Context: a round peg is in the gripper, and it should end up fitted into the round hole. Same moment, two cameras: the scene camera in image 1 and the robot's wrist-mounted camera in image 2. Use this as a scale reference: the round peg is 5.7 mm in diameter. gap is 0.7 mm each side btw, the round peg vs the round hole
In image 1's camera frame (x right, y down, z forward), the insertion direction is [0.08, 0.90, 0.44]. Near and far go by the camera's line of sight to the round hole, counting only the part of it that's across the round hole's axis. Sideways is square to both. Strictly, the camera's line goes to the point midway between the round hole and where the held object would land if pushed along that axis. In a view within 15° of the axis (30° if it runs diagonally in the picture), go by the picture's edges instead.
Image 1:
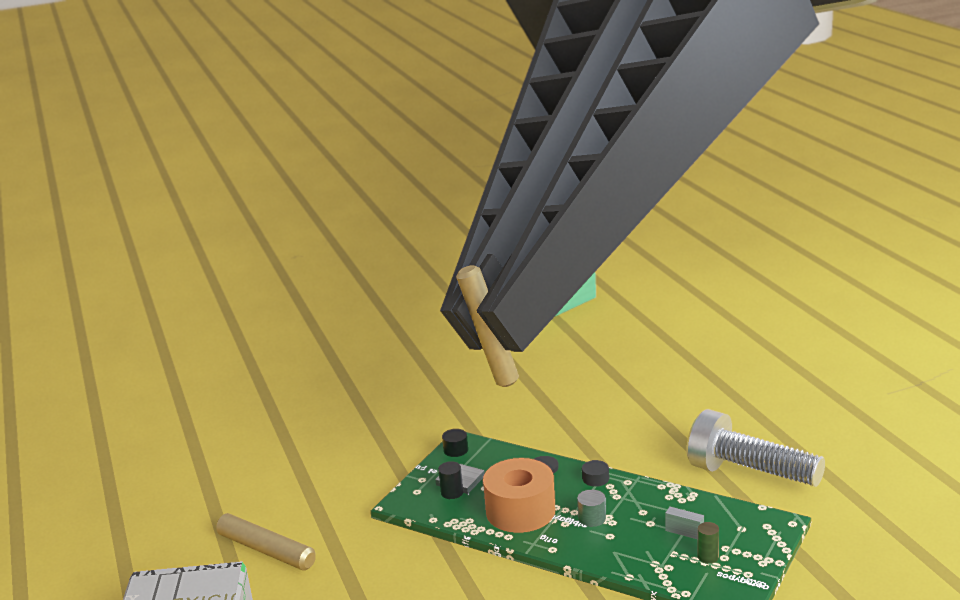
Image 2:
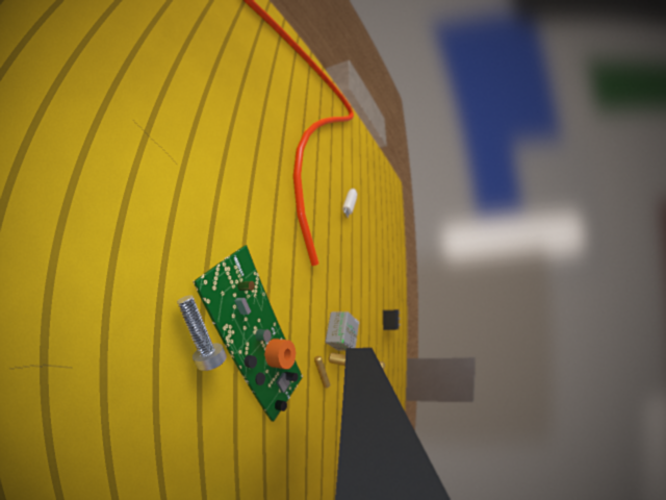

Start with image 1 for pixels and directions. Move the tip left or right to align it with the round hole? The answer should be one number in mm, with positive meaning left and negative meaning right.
-0.6
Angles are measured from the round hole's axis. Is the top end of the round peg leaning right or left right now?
Left
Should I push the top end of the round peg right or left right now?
Right
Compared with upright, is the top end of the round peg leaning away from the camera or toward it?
away
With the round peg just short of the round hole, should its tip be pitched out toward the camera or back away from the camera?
Back away from the camera
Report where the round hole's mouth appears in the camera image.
(518, 477)
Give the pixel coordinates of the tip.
(508, 382)
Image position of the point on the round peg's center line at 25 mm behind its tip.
(473, 288)
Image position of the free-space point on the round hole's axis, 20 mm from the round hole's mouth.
(512, 407)
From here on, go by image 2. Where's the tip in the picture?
(329, 357)
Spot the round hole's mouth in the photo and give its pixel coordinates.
(287, 354)
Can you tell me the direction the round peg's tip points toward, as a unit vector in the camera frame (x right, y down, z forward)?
[-0.95, -0.10, 0.31]
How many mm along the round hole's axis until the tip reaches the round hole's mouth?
27.1 mm
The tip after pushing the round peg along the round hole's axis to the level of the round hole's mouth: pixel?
(288, 353)
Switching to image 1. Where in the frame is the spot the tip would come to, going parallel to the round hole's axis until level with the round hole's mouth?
(515, 479)
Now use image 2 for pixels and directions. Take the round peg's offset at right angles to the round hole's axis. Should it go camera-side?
Yes.
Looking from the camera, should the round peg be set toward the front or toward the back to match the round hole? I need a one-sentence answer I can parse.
It should be set toward the front.
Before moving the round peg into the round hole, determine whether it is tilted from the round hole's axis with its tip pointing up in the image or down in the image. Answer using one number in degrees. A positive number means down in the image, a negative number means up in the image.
-7
